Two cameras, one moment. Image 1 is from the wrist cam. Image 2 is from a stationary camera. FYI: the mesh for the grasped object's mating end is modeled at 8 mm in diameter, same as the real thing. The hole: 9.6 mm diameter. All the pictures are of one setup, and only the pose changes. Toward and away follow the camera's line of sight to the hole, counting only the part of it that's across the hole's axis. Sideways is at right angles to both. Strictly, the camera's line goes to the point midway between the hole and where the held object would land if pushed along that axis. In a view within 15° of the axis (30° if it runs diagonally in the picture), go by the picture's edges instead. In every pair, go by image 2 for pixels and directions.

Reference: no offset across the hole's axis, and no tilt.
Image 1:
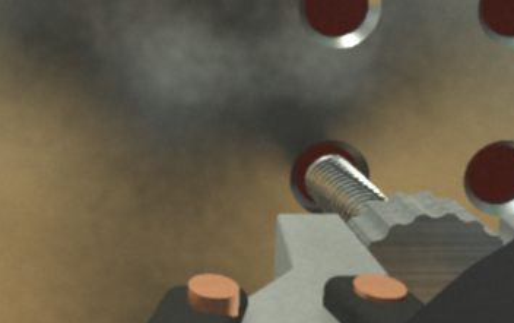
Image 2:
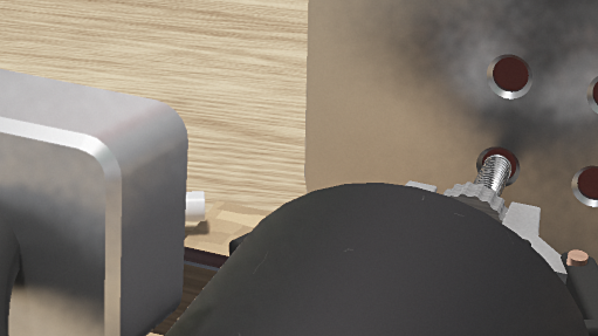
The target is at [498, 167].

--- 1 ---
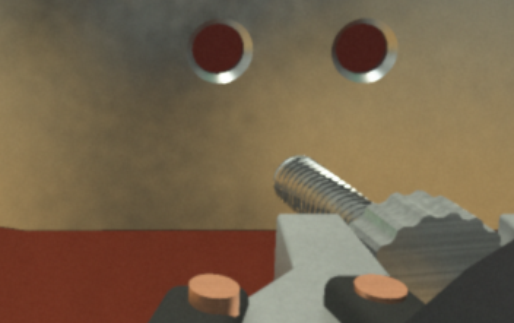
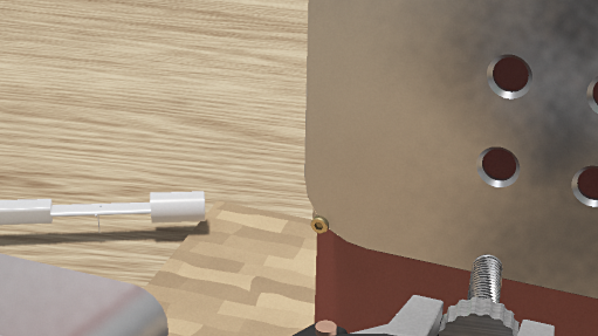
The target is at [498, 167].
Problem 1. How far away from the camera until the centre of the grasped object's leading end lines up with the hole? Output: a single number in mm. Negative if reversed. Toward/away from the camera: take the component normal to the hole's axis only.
-11
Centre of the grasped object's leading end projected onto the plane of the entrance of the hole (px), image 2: [512, 211]

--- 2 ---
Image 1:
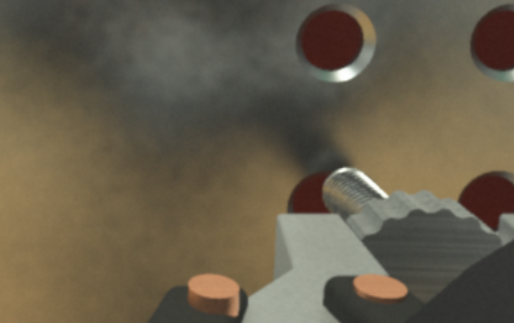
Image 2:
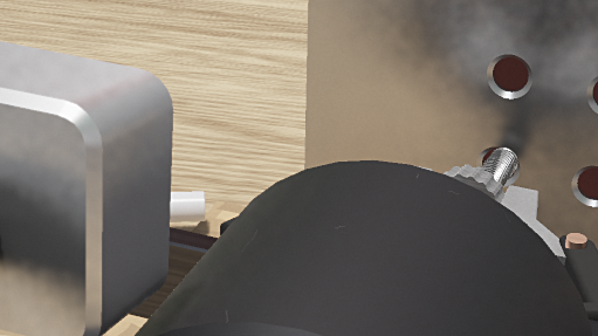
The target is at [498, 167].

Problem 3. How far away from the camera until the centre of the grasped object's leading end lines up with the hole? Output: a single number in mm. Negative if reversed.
+4
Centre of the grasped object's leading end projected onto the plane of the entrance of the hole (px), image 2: [507, 155]

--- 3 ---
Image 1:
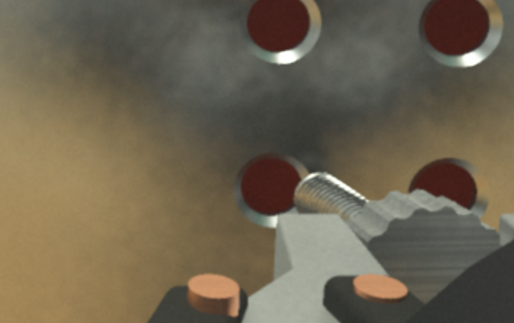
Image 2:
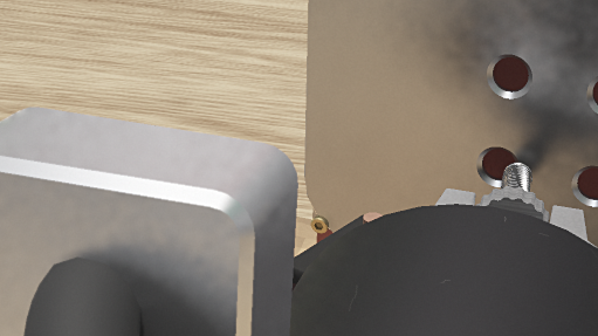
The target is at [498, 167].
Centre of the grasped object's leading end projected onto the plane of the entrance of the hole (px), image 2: [520, 170]

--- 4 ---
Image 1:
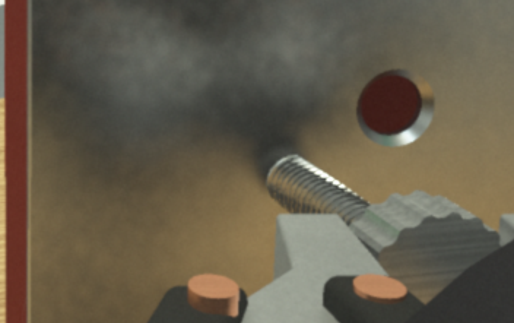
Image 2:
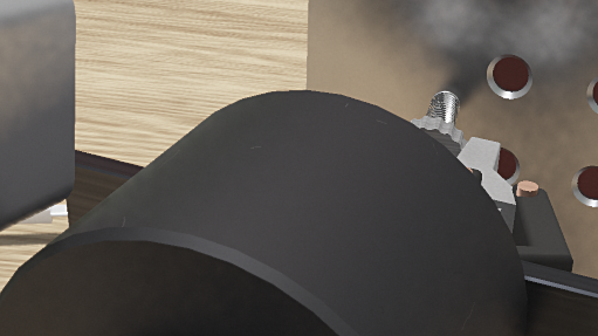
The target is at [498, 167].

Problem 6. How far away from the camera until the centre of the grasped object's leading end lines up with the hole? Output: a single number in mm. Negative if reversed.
+9
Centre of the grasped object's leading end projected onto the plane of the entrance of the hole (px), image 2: [446, 103]
